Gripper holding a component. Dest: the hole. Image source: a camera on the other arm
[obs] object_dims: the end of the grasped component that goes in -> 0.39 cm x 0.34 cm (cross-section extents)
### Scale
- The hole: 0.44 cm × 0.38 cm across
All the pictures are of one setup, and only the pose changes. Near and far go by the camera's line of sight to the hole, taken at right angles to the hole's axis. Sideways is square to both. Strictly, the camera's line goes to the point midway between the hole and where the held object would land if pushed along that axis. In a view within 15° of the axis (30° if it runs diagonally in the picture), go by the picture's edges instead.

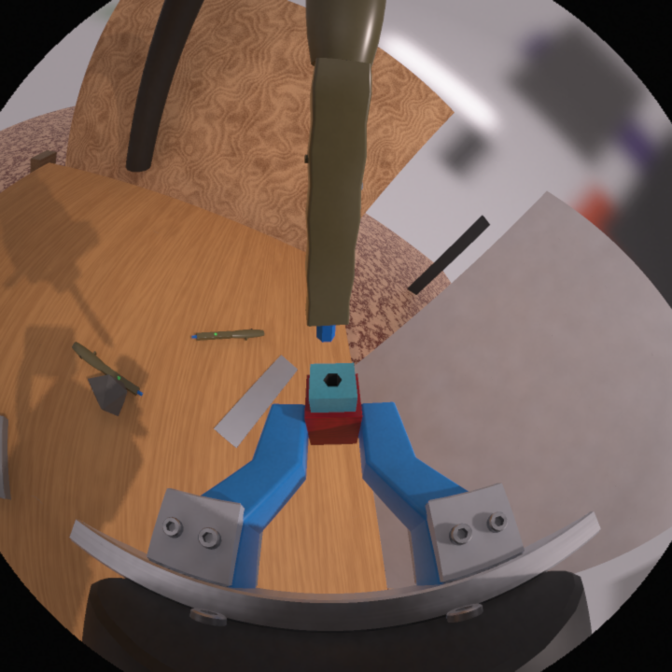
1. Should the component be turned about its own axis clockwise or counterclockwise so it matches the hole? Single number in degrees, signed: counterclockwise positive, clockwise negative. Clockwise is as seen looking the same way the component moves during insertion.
-6.8
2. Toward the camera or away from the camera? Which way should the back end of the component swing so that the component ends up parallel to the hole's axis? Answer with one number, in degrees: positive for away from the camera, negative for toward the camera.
-2.8
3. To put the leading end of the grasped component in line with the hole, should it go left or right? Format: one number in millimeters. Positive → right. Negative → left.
1.3
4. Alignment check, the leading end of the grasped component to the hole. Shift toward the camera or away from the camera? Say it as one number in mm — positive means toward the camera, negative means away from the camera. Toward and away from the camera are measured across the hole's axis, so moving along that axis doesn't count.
3.1

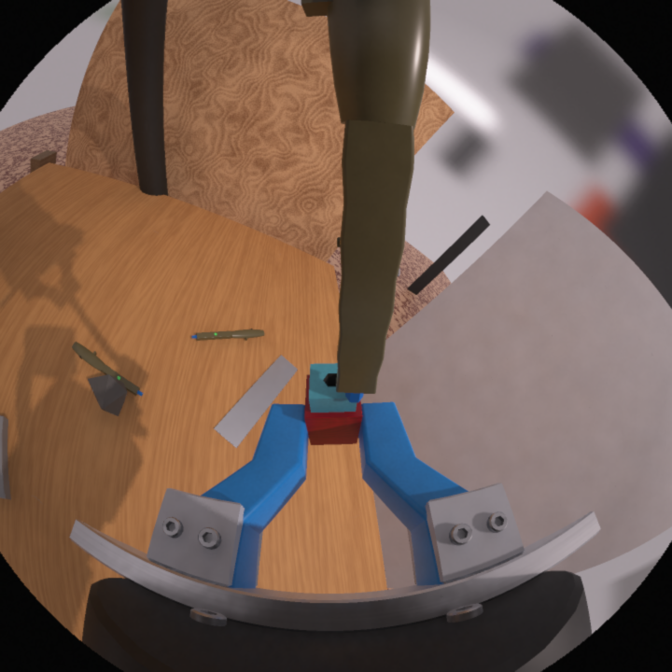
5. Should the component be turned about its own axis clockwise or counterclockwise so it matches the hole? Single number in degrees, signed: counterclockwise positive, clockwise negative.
5.5
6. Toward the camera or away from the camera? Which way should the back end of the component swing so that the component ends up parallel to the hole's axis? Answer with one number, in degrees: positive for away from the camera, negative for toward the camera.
-2.4
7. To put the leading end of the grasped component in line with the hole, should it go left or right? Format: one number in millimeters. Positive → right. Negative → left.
-5.0
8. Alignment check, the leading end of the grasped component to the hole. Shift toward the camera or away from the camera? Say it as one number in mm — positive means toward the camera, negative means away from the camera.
-4.4

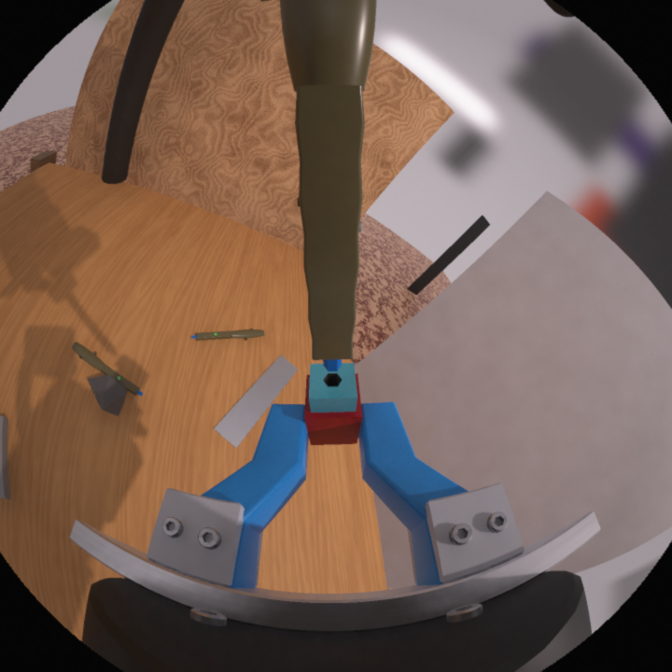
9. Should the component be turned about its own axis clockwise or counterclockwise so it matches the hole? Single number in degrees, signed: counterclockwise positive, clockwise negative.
0.0
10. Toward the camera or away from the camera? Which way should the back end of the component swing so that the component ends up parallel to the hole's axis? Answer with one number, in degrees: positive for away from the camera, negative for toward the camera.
0.0
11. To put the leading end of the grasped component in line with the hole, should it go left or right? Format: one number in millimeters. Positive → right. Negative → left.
0.0
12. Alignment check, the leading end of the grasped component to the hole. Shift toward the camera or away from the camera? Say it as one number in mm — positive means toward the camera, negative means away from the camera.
0.0

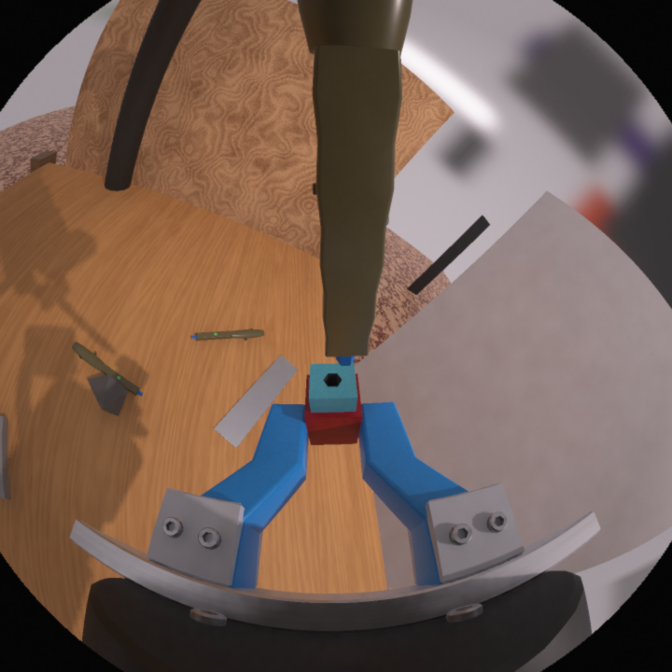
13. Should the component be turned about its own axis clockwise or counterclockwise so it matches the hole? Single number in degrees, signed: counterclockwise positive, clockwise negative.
0.0
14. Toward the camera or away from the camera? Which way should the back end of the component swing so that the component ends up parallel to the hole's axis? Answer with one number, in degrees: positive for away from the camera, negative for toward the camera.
8.1
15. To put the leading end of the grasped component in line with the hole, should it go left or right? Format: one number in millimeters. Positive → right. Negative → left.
-2.6
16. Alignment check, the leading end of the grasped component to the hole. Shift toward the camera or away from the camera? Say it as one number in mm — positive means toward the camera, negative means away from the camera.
-0.7

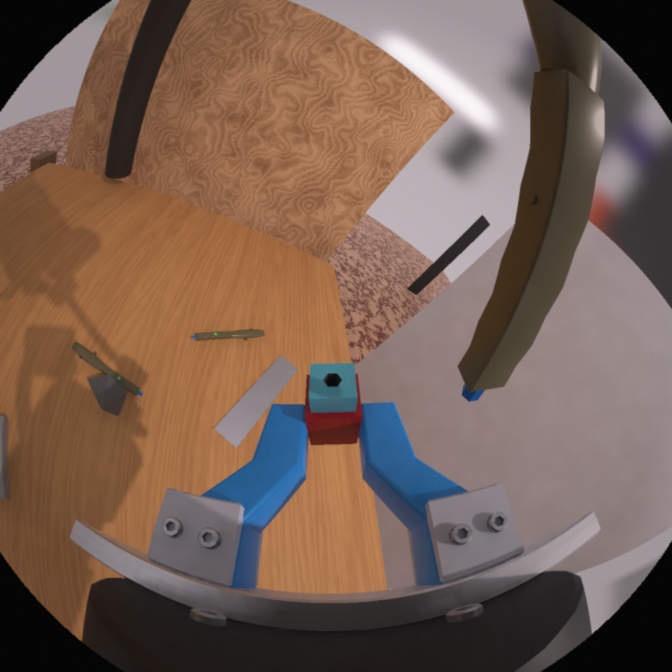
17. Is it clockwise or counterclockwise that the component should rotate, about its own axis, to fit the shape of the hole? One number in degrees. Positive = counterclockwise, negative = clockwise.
0.0
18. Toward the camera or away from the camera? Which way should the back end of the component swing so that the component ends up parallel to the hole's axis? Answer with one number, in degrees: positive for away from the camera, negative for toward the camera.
-1.1
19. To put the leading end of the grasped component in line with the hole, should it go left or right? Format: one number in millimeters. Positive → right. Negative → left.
-27.9
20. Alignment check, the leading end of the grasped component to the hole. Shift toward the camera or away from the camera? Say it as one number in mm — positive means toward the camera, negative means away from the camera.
-1.4

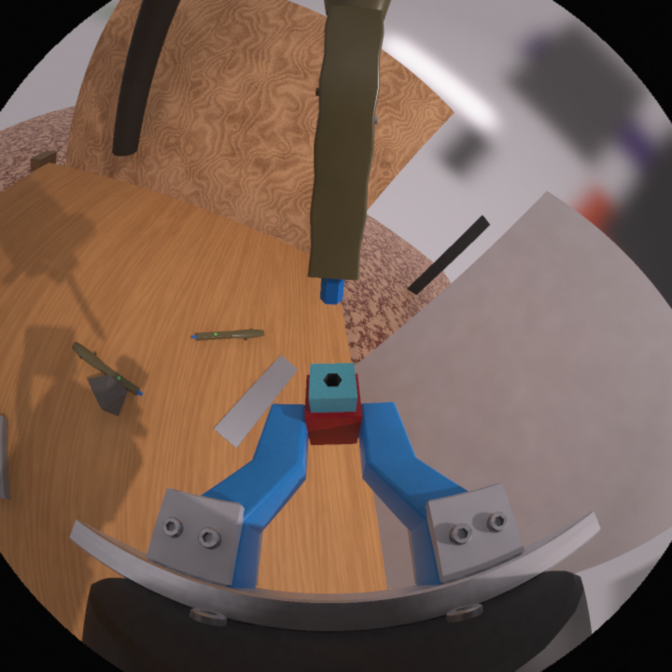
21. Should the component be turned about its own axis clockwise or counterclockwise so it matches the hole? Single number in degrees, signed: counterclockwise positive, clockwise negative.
2.4
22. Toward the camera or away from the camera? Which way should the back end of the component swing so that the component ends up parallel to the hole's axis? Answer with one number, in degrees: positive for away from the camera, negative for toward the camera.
-6.4
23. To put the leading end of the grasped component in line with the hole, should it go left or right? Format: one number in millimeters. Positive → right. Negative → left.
0.1
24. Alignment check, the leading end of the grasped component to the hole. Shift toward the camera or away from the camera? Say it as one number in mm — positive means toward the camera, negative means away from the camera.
1.1
